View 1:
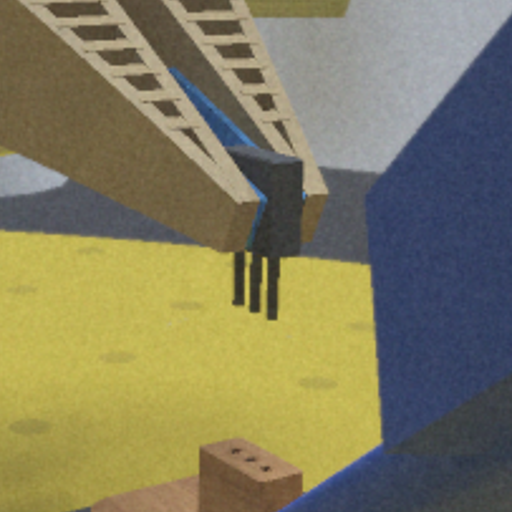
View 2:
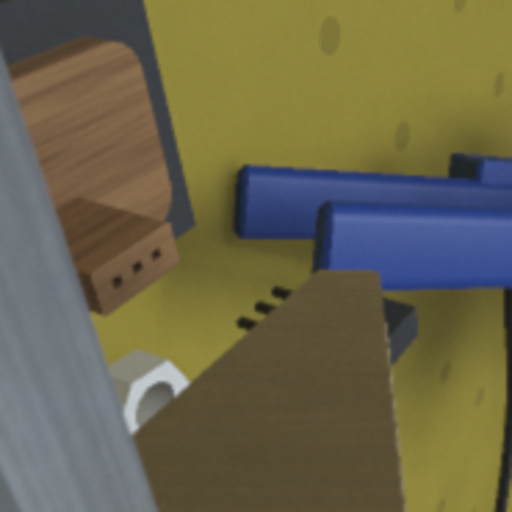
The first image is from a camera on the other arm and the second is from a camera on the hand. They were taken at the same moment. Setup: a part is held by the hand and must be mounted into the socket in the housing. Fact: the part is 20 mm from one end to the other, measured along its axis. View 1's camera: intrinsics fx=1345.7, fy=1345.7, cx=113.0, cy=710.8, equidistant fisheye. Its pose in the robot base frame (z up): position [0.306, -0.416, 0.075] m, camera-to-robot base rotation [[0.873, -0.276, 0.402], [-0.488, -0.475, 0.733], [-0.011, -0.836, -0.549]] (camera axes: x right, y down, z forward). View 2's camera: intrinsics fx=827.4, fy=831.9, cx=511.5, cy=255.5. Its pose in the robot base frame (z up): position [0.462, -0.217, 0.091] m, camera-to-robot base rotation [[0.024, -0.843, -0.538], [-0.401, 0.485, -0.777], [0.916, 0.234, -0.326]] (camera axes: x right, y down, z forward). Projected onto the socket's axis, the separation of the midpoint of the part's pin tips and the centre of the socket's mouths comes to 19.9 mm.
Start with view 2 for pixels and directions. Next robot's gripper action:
It's lined up and straight, so push it straight in.
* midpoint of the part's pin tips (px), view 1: (254, 312)
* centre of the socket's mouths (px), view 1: (250, 458)
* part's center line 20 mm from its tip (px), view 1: (259, 154)
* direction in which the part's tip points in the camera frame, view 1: [0.01, 0.84, 0.55]
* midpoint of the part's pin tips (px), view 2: (257, 306)
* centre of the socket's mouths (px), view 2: (138, 268)
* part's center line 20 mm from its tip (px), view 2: (393, 348)
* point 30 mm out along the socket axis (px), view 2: (324, 326)
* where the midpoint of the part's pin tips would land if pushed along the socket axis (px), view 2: (137, 268)
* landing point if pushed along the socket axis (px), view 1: (250, 458)
